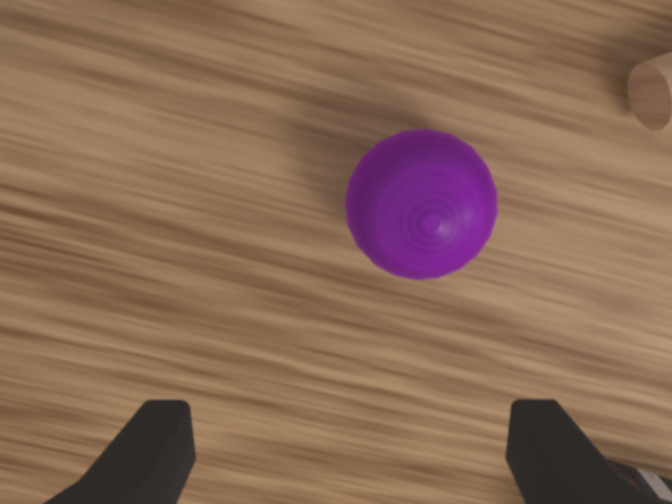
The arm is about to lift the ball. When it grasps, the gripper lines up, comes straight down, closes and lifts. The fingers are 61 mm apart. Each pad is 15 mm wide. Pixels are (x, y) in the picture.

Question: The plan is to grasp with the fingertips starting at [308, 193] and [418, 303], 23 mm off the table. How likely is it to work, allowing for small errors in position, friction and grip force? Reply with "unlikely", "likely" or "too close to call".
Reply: unlikely
